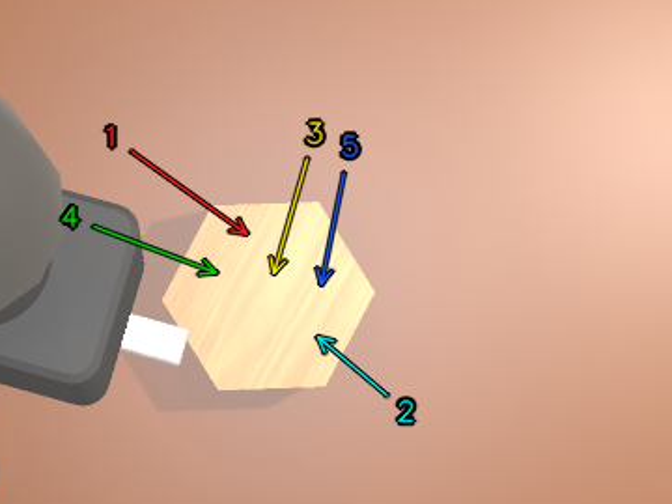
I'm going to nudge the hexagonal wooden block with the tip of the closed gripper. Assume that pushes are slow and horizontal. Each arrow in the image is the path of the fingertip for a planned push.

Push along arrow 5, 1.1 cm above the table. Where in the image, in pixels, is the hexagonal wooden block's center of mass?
(269, 294)

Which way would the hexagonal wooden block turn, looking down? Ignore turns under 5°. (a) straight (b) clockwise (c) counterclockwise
b
